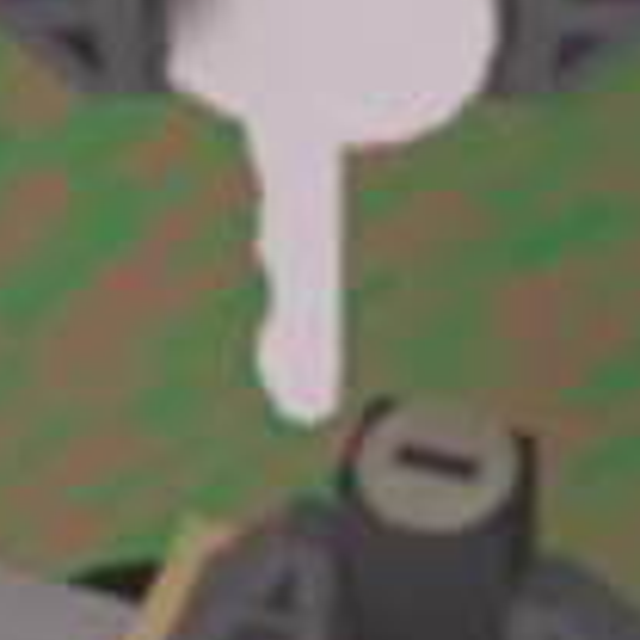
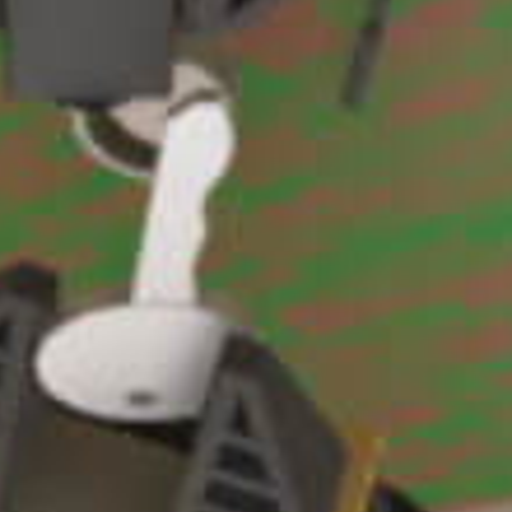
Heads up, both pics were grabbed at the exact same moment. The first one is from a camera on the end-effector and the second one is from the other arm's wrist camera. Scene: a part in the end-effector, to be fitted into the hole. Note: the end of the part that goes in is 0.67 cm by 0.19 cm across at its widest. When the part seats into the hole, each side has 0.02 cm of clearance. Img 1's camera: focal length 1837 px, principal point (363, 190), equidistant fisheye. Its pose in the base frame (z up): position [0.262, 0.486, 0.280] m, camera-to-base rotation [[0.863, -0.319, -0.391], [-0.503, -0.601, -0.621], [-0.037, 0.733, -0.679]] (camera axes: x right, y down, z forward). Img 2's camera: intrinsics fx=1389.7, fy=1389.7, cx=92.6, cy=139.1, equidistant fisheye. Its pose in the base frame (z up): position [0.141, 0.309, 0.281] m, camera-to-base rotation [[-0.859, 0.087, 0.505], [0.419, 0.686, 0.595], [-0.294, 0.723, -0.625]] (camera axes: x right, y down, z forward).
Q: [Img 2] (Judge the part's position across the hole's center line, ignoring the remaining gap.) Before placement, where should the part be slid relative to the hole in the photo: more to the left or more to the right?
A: It should be slid more to the left.
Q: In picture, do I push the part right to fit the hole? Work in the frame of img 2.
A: No
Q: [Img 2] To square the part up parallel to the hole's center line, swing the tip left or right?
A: Left
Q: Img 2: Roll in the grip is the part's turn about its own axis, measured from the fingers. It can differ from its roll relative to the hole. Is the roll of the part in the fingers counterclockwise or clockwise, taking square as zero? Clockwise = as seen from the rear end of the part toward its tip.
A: Clockwise
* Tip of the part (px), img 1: (300, 409)
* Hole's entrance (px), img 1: (436, 462)
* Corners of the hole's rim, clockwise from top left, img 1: (398, 441), (484, 461), (475, 485), (389, 464)
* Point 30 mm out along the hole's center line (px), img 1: (421, 208)
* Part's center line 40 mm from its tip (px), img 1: (293, 41)
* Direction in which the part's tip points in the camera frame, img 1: [-0.01, 0.67, 0.74]
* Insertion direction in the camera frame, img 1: [0.07, 0.69, 0.72]
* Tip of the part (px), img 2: (208, 96)
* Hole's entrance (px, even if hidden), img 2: (89, 59)
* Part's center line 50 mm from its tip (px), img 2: (145, 372)
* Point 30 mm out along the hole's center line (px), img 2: (89, 253)
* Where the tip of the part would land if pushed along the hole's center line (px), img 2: (211, 66)
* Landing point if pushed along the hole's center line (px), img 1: (305, 439)
